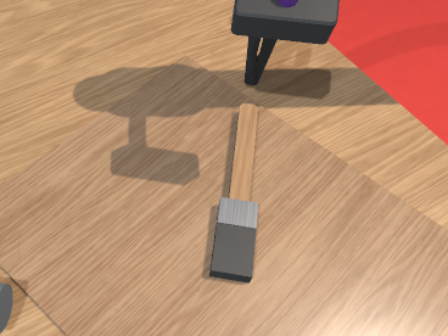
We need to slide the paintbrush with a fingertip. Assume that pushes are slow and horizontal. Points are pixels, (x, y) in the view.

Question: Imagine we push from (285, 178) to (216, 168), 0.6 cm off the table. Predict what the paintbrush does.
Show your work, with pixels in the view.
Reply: In the view, it goes mostly left.
The center of mass is at (239, 195).
The push's line passes above the center of mass.
Pushing left, above the center of mass, turns it counterclockwise.
Answer: It slides, and turns counterclockwise by about 25° (seen from above).
